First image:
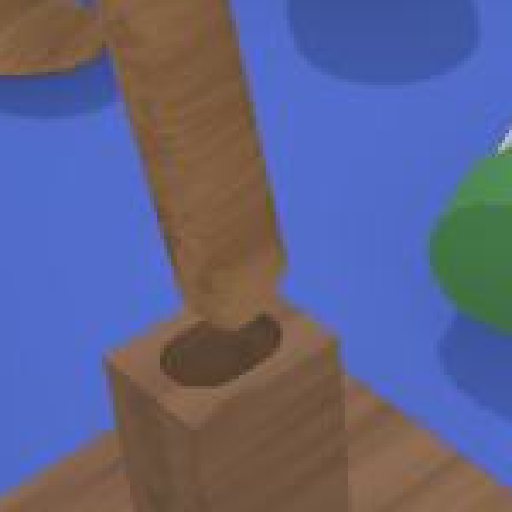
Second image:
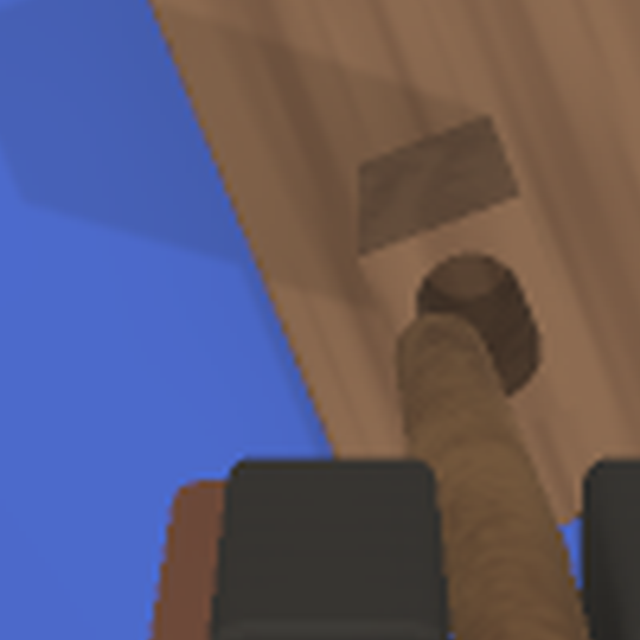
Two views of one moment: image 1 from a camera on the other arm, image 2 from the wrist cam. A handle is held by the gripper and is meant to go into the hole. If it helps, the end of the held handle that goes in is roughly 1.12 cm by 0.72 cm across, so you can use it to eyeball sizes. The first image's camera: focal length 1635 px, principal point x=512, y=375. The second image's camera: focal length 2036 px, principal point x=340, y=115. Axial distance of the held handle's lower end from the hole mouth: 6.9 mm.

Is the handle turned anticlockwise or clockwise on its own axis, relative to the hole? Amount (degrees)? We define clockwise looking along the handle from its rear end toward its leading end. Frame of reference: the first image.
1.6° anticlockwise

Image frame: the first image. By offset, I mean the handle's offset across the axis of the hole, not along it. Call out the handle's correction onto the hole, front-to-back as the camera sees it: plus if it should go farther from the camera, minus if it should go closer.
+2.4 mm

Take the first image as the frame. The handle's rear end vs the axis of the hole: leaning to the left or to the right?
left

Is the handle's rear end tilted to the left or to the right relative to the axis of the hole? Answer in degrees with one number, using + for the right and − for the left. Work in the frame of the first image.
-5.6
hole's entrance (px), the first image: x=221, y=346
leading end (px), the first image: x=241, y=307
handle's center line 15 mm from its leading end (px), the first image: x=210, y=186
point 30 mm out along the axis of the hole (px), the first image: x=188, y=95
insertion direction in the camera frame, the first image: [-0.02, 0.72, 0.69]
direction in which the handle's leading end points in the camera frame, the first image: [0.07, 0.70, 0.71]
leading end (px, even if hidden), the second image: x=447, y=371
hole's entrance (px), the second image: x=478, y=327
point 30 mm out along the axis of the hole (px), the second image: x=503, y=442
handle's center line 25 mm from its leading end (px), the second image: x=466, y=441
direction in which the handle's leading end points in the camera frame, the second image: [0.00, -0.06, 1.00]
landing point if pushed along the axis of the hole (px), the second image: x=444, y=348
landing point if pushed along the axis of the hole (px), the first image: x=247, y=360

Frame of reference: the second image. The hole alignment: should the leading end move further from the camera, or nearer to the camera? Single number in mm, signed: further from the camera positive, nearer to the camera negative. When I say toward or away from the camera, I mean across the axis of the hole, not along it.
-1.2

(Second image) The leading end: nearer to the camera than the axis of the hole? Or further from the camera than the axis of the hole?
further

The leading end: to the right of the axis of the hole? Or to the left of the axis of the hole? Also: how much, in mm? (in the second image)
3.1 mm left

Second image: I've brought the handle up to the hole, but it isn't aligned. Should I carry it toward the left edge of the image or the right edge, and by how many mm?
The right edge, 3.1 mm
